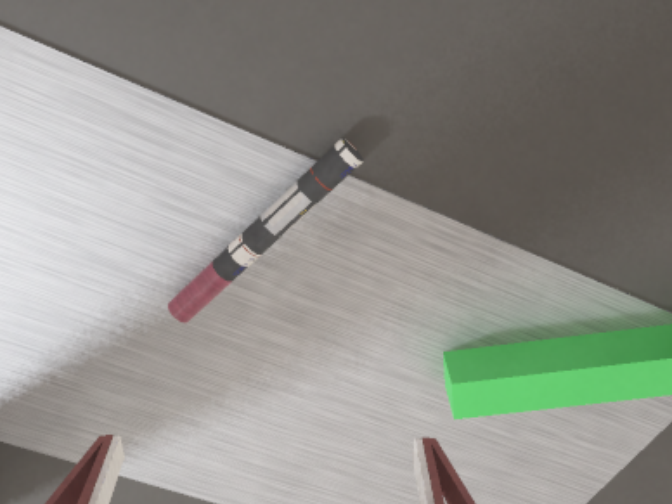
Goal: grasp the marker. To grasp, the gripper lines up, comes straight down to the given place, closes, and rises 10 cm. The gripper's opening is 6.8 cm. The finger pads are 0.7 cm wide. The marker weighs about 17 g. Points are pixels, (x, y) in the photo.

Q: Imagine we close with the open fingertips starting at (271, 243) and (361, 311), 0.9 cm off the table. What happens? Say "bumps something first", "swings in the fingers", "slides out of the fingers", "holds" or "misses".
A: bumps something first
